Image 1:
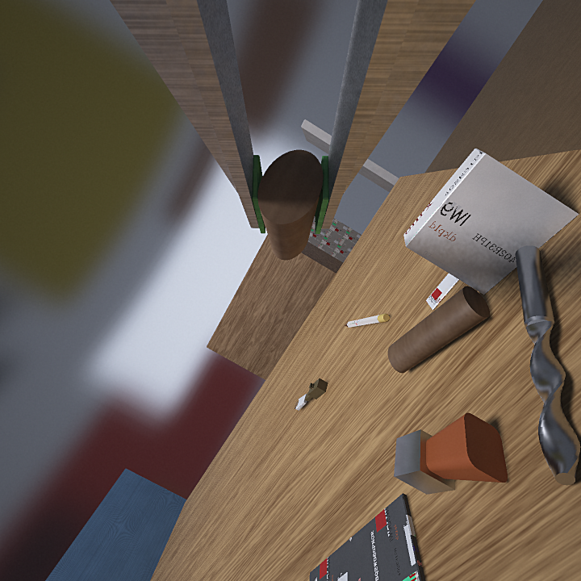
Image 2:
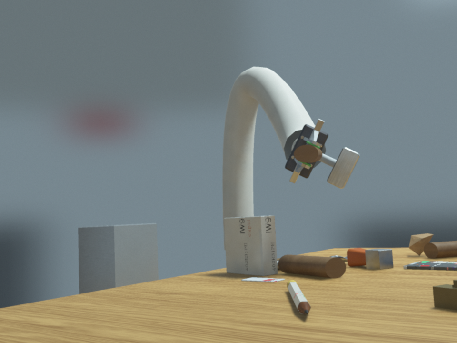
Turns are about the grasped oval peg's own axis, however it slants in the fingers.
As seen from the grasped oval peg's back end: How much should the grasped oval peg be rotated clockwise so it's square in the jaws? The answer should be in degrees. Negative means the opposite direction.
-30
